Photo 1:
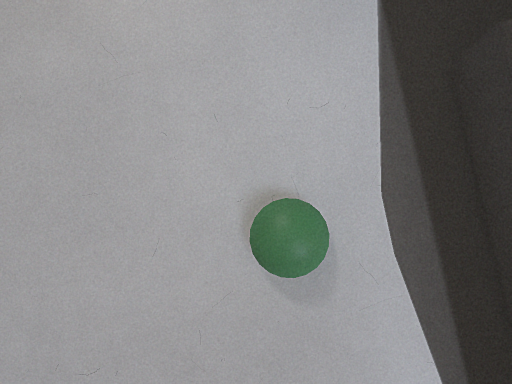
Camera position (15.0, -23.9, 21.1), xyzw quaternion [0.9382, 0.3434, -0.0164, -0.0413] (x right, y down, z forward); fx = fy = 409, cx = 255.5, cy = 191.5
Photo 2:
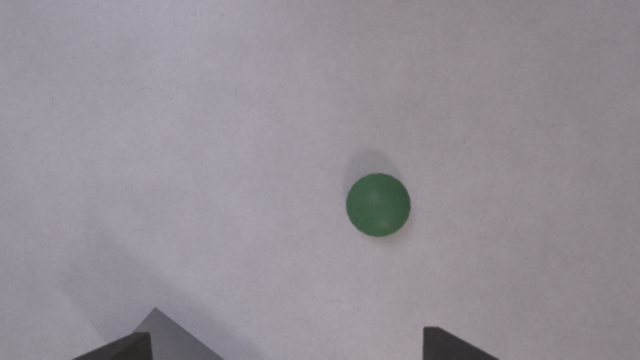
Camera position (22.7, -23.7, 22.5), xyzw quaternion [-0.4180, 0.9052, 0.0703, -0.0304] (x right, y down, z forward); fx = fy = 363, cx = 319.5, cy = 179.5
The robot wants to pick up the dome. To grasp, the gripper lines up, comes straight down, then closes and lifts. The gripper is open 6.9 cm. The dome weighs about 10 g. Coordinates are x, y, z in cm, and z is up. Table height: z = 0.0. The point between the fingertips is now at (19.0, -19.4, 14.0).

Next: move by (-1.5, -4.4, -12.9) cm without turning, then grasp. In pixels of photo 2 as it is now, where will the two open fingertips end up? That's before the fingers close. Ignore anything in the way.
(321, 190) and (436, 187)

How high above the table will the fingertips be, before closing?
1.1 cm

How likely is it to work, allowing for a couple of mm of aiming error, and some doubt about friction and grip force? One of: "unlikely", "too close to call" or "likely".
unlikely

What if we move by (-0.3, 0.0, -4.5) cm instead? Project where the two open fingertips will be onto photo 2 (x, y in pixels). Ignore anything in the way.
(212, 282) and (395, 278)
